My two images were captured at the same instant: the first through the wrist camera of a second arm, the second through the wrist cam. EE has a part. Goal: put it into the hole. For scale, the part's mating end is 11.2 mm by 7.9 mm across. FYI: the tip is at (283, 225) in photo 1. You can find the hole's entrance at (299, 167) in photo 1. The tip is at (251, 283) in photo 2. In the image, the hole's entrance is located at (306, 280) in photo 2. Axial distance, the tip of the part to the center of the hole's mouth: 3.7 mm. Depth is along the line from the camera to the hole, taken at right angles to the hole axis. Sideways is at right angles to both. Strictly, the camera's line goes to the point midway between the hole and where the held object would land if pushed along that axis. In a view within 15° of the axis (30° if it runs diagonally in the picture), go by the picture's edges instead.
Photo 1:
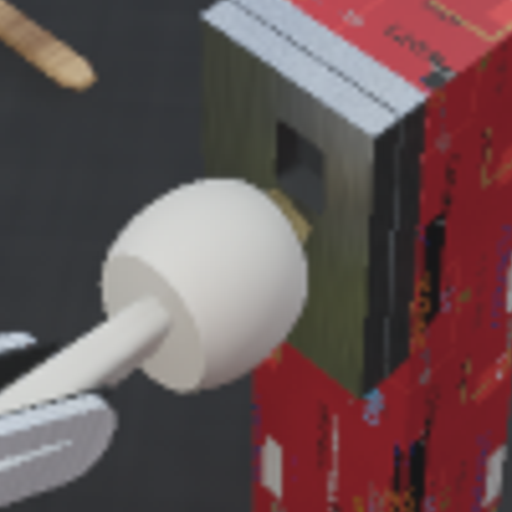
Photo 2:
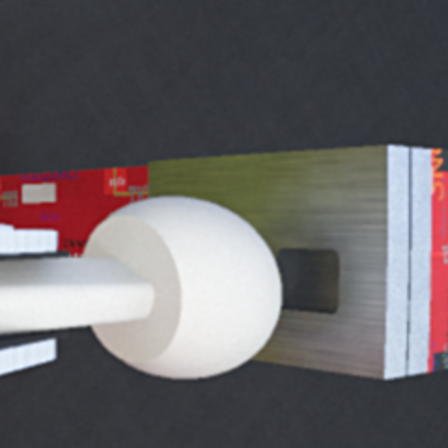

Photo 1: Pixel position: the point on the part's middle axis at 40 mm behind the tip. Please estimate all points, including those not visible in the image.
(56, 393)
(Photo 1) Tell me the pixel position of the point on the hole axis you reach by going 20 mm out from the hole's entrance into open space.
(191, 247)
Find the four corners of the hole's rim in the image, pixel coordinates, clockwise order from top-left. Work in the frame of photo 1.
(275, 116), (325, 152), (323, 217), (274, 181)
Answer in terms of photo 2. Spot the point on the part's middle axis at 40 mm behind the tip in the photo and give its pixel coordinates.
(31, 291)
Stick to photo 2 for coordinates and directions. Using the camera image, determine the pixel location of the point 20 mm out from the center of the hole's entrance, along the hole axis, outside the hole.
(208, 285)
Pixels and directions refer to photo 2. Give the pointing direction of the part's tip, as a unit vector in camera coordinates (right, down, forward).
[0.83, 0.01, 0.56]
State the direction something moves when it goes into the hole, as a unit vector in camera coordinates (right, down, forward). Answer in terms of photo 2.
[0.83, 0.01, 0.55]
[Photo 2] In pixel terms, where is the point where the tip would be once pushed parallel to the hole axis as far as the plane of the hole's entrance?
(268, 282)
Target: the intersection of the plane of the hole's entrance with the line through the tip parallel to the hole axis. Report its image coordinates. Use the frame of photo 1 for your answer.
(302, 211)
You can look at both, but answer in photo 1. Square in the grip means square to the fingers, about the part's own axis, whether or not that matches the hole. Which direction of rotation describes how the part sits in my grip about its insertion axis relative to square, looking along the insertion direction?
Clockwise
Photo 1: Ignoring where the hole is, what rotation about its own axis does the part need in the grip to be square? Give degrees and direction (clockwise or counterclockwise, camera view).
22° counterclockwise
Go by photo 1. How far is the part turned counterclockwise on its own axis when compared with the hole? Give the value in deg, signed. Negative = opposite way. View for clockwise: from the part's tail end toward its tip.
-22
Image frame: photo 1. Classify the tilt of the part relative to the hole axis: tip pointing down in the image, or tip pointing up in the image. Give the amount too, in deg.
Down, 1°
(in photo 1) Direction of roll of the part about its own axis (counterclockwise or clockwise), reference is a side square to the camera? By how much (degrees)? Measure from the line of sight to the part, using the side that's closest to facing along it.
Can't tell exactly from this view: somewhere between 6° clockwise and 24° counterclockwise. I'd look again from closer, or from another side.
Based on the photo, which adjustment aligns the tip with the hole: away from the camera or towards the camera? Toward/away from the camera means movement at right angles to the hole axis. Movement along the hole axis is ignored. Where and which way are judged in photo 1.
Towards
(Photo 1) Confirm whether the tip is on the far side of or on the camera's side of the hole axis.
Far side
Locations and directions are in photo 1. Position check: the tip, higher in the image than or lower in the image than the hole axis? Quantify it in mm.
Lower, 5.0 mm
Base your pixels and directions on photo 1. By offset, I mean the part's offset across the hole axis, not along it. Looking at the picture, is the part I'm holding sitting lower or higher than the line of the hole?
lower
